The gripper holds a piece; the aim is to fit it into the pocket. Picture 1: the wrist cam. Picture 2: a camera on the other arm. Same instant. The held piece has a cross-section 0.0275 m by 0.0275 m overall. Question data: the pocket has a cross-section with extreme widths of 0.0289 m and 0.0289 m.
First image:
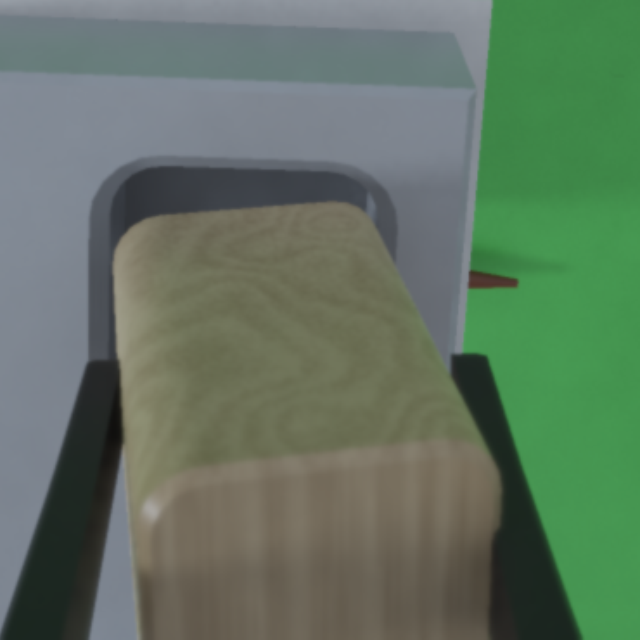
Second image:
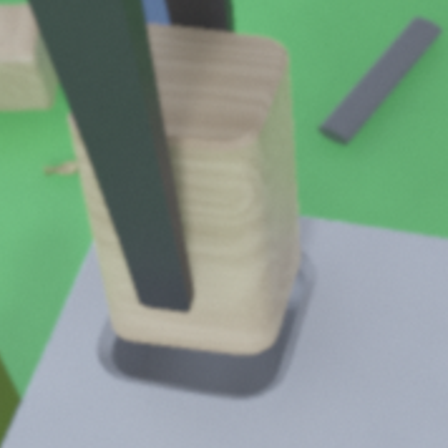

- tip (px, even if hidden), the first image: (248, 324)
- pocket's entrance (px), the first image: (241, 299)
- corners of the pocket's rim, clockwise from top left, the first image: (108, 171), (382, 180), (366, 420), (105, 414)
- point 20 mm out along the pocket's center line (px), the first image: (235, 403)
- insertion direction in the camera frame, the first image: [-0.04, -0.26, 0.96]
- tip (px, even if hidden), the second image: (209, 291)
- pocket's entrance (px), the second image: (208, 310)
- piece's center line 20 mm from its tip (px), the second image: (197, 202)
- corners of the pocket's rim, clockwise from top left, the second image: (154, 232), (312, 257), (268, 395), (98, 366)
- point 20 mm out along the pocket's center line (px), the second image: (191, 237)
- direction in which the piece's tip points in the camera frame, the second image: [-0.05, 0.70, 0.71]
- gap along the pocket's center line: 0.4 cm
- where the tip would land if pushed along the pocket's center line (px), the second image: (212, 306)
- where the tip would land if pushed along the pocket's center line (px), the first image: (249, 303)
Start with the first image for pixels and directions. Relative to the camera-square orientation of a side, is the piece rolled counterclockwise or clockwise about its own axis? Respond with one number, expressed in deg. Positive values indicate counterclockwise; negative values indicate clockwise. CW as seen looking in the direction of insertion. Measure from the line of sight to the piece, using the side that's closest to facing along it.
-12.3
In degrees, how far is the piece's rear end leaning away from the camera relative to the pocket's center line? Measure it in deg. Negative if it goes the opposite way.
0.0
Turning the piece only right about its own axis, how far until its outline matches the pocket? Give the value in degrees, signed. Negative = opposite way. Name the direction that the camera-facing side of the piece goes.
2.9
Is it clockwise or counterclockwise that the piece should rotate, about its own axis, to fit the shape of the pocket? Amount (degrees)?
2.9° clockwise
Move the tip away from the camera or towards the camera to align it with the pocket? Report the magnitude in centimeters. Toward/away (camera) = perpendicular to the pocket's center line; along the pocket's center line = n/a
0.0 cm
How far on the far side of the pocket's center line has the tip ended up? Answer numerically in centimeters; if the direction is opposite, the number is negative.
0.0
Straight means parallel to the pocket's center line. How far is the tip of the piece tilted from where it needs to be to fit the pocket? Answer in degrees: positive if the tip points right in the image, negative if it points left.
-8.9°
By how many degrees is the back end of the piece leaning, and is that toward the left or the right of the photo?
8.9°, toward the right.
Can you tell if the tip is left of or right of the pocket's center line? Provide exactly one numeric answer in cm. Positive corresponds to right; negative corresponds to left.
0.1
